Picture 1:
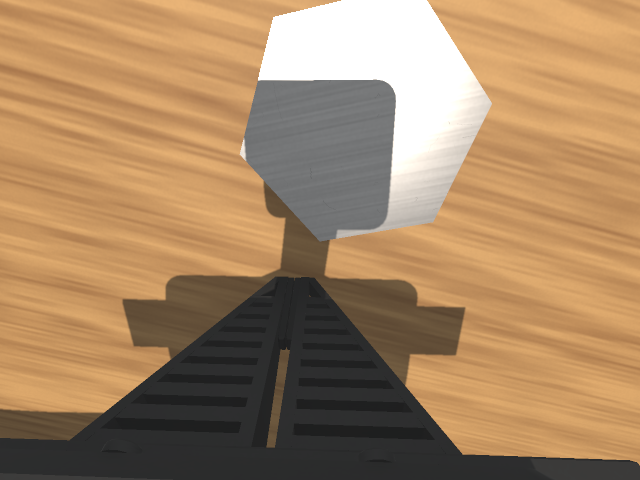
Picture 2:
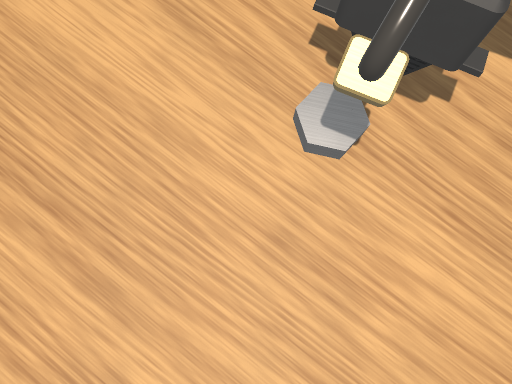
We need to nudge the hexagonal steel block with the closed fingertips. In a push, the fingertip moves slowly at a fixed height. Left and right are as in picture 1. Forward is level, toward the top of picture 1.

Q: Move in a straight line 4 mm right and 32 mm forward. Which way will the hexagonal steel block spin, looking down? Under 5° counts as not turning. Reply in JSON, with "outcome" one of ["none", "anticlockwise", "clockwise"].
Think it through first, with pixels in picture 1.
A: The push goes from (295, 282) to (307, 183).
In picture 1, it goes mostly up.
The center of mass is at (357, 128).
The push's line passes left of the center of mass.
Pushing up, left of the center of mass, turns it clockwise.
Answer: {"outcome": "clockwise"}

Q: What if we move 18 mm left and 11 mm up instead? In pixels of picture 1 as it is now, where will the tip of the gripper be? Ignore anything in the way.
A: (228, 299)

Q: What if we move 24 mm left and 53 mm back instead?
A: (236, 406)

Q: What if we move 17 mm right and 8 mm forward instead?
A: (348, 259)
